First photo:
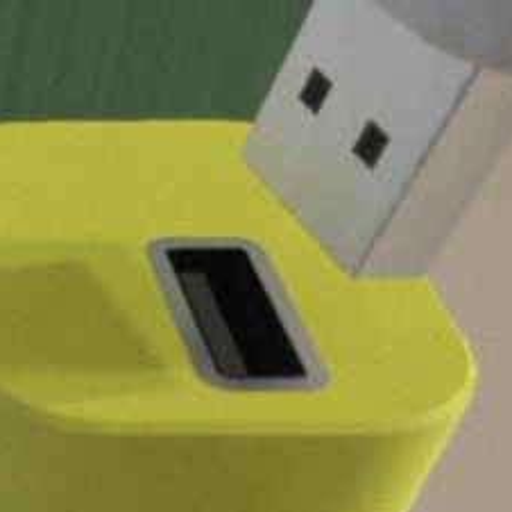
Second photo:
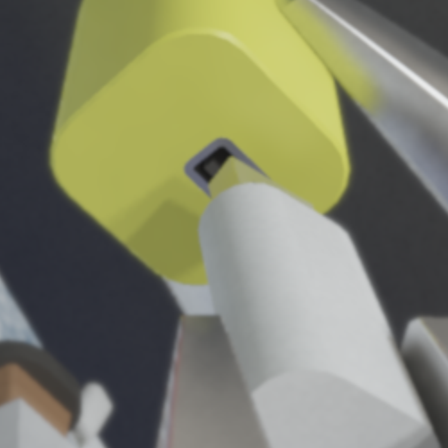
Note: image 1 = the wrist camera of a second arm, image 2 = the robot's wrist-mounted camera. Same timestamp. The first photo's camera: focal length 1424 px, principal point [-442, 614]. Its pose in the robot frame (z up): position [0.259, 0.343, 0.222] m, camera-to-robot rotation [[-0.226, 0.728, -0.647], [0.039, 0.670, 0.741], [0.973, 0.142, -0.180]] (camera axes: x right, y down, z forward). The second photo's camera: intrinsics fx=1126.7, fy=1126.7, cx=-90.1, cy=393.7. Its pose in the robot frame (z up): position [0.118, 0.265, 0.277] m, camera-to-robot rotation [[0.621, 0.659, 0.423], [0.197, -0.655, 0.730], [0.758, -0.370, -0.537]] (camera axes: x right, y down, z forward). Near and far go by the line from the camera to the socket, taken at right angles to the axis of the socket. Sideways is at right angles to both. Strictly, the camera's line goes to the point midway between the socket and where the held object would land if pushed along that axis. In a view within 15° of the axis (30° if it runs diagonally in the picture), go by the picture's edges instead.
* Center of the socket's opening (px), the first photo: [232, 310]
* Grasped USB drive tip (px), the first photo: [325, 216]
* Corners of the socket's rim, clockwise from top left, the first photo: [162, 248], [245, 247], [310, 379], [218, 379]
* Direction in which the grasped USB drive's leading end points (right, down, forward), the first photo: [-0.10, 0.67, 0.73]
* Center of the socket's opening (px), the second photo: [239, 187]
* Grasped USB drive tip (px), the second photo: [260, 195]
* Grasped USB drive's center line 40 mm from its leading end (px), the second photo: [320, 384]
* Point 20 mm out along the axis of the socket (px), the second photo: [243, 280]
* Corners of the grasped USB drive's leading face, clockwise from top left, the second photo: [231, 155], [313, 204], [288, 233], [207, 185]
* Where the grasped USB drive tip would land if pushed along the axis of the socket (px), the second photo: [258, 170]
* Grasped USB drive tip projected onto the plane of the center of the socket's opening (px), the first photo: [288, 305]
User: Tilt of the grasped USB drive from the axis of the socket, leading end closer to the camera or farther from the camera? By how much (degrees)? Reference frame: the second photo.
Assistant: Farther, 5 deg
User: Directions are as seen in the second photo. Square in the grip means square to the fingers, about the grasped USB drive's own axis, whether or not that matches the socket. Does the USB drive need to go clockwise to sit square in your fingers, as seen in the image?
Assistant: No
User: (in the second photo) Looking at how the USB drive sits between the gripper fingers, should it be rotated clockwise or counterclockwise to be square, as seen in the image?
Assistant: Counterclockwise
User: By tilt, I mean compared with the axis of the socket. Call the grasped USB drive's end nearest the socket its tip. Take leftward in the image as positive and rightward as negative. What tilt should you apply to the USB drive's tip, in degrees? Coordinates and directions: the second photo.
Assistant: -6°
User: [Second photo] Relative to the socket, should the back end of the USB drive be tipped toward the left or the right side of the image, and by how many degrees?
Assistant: Toward the left side, 6 degrees
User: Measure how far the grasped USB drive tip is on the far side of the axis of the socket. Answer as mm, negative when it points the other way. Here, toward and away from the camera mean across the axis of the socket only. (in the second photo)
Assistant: -2
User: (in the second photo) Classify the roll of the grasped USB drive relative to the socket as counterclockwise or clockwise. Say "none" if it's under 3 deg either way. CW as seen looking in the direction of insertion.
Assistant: Counterclockwise
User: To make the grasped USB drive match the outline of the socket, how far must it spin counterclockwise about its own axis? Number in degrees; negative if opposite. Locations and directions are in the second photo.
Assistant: -12
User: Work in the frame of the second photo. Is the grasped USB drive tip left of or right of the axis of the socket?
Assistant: Right
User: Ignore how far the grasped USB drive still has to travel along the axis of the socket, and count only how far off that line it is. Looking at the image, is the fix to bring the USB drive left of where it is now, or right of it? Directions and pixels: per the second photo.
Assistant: The fix is to bring it left.
